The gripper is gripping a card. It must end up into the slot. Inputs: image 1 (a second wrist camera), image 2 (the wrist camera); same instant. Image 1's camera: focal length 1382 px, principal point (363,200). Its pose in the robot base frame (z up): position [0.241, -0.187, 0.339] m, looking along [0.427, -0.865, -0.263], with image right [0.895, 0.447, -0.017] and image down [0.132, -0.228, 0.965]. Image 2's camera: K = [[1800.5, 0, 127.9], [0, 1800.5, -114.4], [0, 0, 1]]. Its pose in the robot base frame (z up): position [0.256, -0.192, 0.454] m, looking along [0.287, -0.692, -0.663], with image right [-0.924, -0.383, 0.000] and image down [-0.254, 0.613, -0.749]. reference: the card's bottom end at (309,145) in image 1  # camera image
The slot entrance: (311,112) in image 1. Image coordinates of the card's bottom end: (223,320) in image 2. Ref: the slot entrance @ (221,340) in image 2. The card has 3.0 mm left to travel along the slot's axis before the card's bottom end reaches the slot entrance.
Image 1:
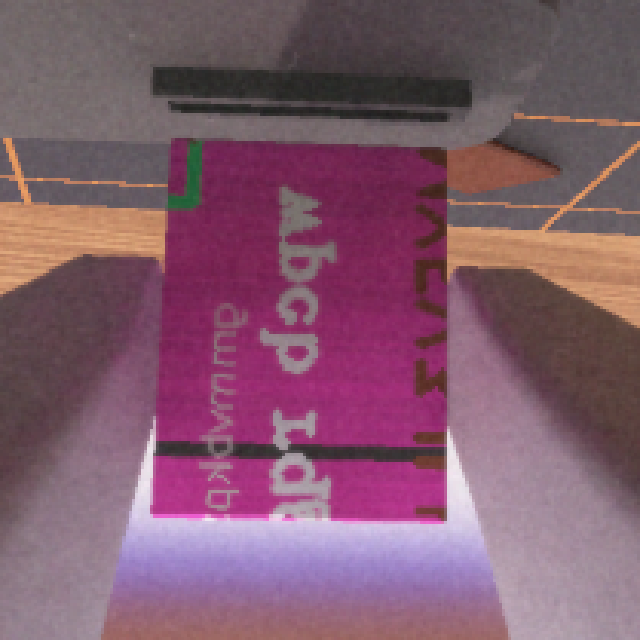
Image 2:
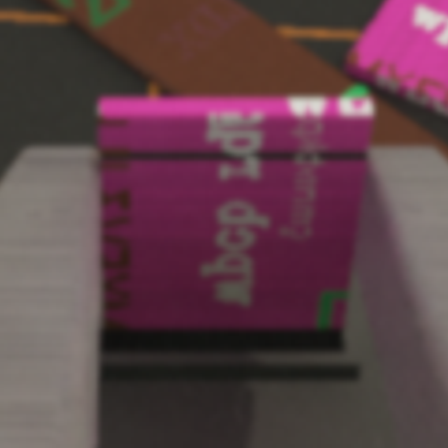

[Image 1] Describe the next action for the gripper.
It's lined up and straight, so push it straight in.
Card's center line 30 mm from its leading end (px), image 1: (300,495)
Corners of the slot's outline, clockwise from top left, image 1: (168,101), (452,112), (448,122), (170,112)
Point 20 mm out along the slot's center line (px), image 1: (304,337)
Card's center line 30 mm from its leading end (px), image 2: (234,121)
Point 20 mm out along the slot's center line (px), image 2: (229,216)
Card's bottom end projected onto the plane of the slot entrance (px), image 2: (221,337)
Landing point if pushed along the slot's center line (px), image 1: (310,113)
